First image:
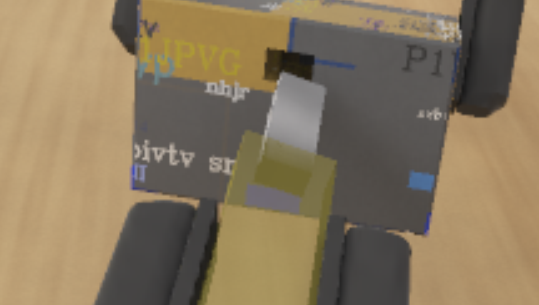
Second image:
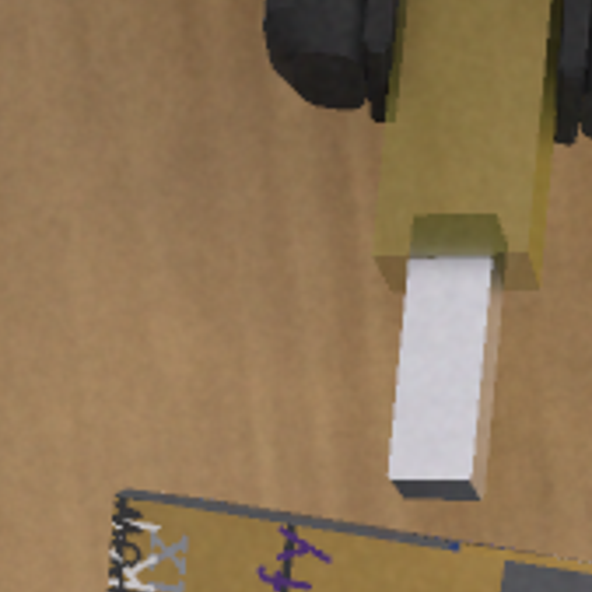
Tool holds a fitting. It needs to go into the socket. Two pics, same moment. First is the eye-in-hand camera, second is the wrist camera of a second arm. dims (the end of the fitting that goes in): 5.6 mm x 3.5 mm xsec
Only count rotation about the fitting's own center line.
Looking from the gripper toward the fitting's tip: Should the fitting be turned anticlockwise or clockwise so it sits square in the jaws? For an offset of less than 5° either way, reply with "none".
Anticlockwise
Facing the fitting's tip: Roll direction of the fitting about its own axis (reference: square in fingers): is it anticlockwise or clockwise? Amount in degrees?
Anticlockwise, 14°
